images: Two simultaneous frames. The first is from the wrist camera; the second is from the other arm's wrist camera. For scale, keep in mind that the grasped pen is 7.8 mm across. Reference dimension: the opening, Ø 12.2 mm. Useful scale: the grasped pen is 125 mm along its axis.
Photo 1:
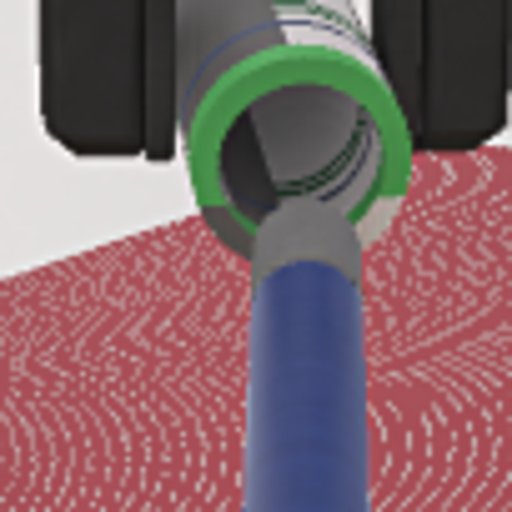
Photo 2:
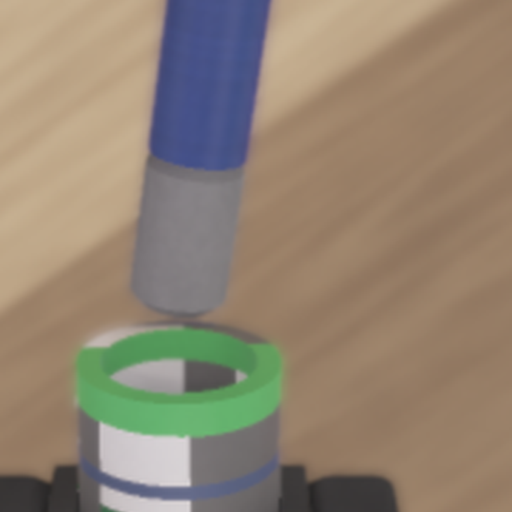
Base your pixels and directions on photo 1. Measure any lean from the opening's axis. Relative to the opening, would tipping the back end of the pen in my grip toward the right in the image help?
Yes
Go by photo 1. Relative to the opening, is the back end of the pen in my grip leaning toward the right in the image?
No
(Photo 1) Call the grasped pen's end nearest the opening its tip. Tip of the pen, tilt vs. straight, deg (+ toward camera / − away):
-3°
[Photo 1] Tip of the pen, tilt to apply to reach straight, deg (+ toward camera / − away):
3°
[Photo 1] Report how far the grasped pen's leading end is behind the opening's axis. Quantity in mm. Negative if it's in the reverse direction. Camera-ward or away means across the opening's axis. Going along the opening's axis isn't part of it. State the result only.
4.8
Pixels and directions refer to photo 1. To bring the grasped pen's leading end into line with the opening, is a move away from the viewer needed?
No
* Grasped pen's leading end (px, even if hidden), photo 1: x=306, y=247
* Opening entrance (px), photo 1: x=301, y=166
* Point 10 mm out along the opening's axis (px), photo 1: x=320, y=218
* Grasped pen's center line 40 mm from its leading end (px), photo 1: x=306, y=490
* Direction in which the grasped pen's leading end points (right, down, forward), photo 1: [0.02, -0.56, 0.83]
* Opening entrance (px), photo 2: x=178, y=359
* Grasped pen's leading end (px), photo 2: x=176, y=303
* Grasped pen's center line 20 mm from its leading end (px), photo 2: x=210, y=55
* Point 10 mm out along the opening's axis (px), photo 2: x=178, y=237
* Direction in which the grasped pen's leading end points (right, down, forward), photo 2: [-0.13, 0.88, 0.45]
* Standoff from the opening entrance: 2.6 mm
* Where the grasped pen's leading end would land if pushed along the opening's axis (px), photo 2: x=176, y=333
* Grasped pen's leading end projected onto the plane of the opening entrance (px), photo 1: x=302, y=233
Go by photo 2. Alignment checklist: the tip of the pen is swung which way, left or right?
left
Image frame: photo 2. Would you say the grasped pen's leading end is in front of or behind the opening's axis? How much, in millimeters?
Behind, 5.1 mm
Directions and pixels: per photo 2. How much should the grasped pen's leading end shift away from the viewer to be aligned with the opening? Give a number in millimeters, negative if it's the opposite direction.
-5.1
